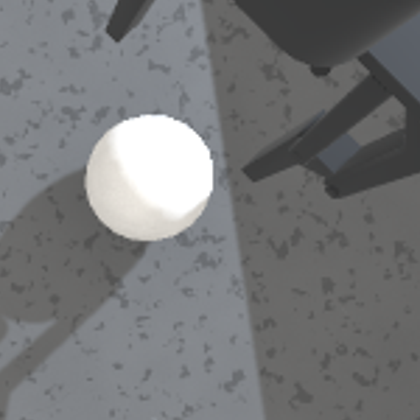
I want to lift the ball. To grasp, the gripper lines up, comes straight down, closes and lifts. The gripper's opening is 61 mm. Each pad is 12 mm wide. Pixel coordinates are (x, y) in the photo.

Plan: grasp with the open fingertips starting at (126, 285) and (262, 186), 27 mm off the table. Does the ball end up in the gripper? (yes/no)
no
